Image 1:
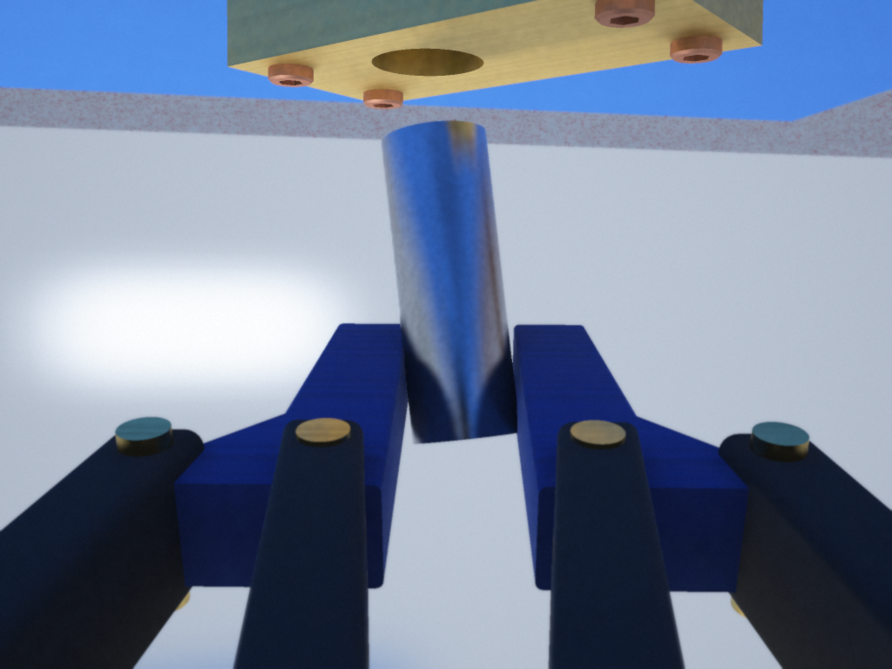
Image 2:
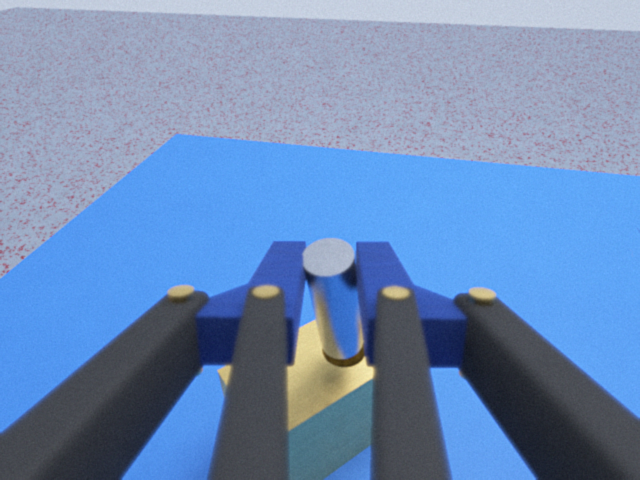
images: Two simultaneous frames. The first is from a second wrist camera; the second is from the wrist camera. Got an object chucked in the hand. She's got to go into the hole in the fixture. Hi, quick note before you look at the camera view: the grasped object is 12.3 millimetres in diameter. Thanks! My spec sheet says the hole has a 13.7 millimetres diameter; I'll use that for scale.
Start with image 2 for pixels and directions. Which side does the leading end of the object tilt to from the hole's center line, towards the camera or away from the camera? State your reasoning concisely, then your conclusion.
Leading end at (341, 340)
30 mm back along its center line: (330, 270)
If it were straight, that would be at (344, 259)
The difference has a component of 10.5 px towards the camera
At about 2.62 px/mm, that's 10.5 / 2.62 = 4.0 mm
Its back end leans asin(4.0 / 30) = 8° that way, so its leading end points away from the camera
Answer: Away
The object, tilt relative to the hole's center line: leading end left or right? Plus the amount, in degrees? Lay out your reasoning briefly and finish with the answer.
Leading end at (341, 340)
30 mm back along its center line: (330, 270)
If it were straight, that would be at (344, 259)
The difference has a component of 13.4 px left
At about 4.09 px/mm, that's 13.4 / 4.09 = 3.3 mm
Its back end leans asin(3.3 / 30) = 6° that way, so its leading end points right
Answer: 6 degrees right
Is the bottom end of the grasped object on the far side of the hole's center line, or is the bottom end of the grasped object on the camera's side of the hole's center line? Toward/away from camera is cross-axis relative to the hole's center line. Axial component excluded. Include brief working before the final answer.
Image 2: leading end at (341, 340), hole at (344, 349)
Image 1: leading end at (433, 137), hole at (427, 63)
Let g be the gap along the axis, d the offset away from image 2's camera, and s the offset to the right in image 2
s ≈ -0.7 mm
In image 2 it looks 2.6 mm out along the axis: 0.64 g + 0.77 d = 2.6
In image 1 it looks 8.4 mm out along the axis: 0.97 g + 0.23 d = 8.4
Solving: g = 9.8 mm, d = -4.8 mm
Answer: Camera's side
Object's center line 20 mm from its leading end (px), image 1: (452, 306)
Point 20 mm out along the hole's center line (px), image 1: (426, 228)
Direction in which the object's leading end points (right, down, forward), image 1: [-0.11, -0.99, 0.08]
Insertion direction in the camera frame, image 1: [0.01, -1.00, -0.05]
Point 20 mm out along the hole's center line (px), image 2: (345, 303)
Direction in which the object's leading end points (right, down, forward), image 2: [0.12, 0.71, 0.70]
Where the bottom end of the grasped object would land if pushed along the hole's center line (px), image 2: (341, 361)
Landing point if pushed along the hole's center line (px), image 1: (434, 53)
